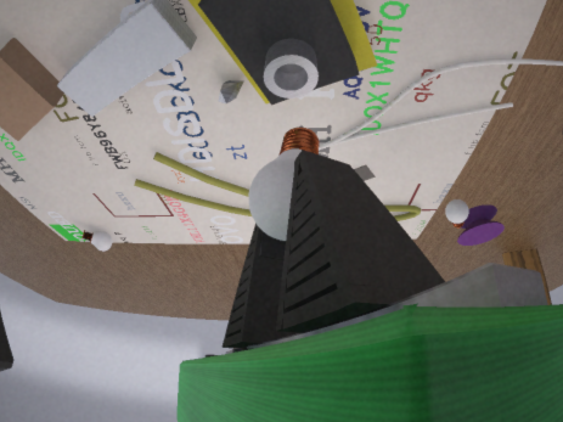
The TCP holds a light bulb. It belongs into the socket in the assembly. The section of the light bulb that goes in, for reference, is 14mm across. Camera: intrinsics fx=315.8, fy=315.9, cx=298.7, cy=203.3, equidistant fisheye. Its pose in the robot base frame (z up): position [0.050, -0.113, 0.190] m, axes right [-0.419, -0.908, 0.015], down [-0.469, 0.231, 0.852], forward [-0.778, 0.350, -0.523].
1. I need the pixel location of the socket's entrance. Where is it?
(290, 77)
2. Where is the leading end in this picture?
(301, 141)
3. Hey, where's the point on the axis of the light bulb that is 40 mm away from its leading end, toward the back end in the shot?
(286, 224)
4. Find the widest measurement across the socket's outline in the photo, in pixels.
34 px
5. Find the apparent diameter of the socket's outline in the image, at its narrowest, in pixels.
27 px
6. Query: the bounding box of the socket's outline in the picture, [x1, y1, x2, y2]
[273, 63, 308, 90]
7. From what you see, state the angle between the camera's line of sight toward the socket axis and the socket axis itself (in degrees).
35.6 degrees
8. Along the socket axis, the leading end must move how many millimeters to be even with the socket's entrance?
35.9 mm
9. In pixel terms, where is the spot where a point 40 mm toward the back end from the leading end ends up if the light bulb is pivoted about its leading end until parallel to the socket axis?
(303, 239)
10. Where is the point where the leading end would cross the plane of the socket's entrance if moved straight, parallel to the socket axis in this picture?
(299, 84)
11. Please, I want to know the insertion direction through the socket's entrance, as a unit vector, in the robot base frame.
[0.00, 0.00, -1.00]
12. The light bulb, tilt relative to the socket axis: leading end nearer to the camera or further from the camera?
Further
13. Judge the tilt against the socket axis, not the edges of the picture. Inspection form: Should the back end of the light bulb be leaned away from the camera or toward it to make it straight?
The back end should be leaned 11.3° away from the camera.
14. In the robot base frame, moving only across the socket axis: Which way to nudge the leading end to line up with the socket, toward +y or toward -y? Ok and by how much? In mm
+y, 2.0 mm
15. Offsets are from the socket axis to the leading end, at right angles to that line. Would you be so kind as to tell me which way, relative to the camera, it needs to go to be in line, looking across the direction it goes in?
Toward the camera
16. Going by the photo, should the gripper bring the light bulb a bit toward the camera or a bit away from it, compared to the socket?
A bit toward the camera, 3.7 mm.
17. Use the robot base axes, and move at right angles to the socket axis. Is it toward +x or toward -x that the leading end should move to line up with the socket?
+x
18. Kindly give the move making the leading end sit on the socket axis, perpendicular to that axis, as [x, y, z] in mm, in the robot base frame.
[5.0, 2.0, 0.0]
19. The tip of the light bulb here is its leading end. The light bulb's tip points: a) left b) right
b
